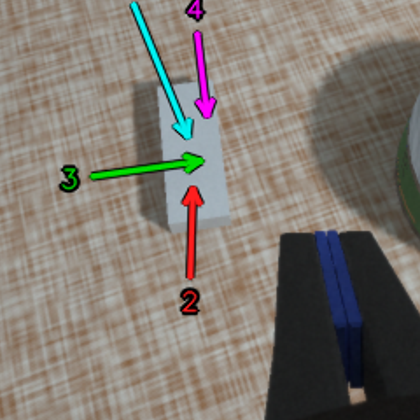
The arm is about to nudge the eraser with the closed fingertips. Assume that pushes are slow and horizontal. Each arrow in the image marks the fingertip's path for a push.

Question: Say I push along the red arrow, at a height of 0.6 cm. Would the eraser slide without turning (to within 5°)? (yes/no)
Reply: yes

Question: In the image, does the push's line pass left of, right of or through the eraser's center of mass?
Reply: Through it

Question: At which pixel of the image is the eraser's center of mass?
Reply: [193, 153]
